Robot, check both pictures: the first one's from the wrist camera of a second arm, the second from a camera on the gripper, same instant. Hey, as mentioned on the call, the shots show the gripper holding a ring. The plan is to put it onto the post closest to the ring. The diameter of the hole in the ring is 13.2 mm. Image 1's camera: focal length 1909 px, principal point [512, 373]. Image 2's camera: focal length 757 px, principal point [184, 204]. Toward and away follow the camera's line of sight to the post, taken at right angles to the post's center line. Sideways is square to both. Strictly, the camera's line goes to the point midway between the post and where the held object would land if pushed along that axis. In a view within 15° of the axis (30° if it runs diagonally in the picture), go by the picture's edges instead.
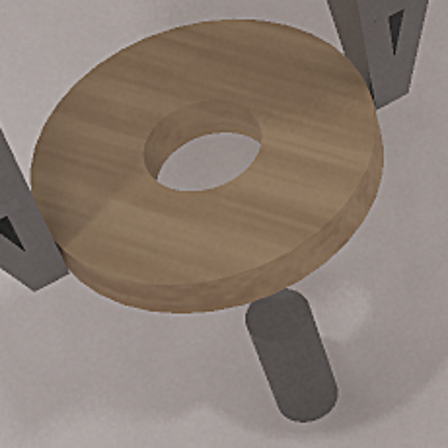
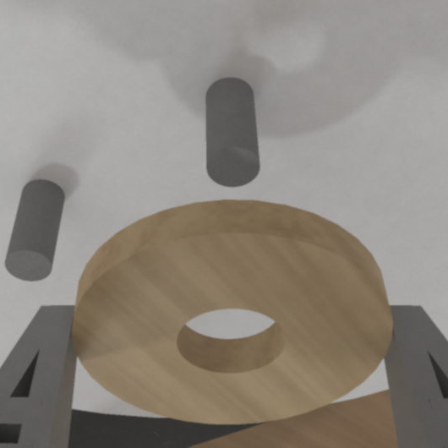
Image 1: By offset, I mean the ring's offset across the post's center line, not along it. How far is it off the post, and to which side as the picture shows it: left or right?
1.3 mm to the left

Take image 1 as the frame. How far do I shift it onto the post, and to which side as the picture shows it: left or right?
1.3 mm to the right

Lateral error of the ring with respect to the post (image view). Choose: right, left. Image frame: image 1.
Left
